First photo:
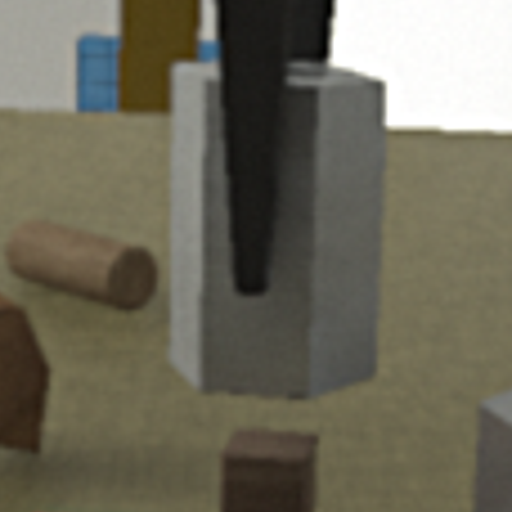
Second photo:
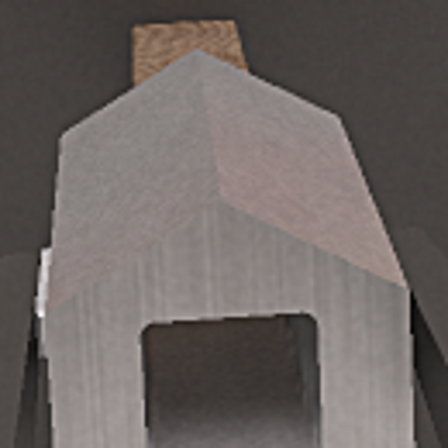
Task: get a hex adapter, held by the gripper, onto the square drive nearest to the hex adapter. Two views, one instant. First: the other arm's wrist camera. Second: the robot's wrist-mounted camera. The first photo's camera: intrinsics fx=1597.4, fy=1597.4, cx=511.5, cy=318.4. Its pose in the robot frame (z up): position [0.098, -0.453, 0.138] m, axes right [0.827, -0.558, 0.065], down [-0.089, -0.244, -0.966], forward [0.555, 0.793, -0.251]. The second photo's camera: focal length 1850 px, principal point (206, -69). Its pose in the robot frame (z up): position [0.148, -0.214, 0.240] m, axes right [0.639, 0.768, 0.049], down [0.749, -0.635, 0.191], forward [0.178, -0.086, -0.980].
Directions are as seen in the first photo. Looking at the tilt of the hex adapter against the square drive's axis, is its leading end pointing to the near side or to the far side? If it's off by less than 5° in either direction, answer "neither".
neither
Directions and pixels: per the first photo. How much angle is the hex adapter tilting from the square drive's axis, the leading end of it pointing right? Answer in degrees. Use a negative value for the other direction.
0
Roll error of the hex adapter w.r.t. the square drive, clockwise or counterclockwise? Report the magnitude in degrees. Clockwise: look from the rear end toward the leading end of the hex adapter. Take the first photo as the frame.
0°
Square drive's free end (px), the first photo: (270, 444)
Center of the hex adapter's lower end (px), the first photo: (272, 370)
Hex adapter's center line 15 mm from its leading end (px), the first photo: (275, 271)
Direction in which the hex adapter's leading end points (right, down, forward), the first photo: [-0.06, 0.97, 0.25]
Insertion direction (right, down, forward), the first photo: [-0.06, 0.97, 0.25]
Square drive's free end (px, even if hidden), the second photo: (199, 163)
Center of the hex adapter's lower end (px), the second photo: (204, 201)
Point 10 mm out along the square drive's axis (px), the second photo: (203, 195)
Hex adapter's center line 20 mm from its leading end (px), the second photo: (215, 278)
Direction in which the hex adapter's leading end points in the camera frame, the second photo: [-0.05, -0.19, 0.98]
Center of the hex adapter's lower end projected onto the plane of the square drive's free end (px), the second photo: (199, 163)
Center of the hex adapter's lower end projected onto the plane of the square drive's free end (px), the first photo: (270, 444)
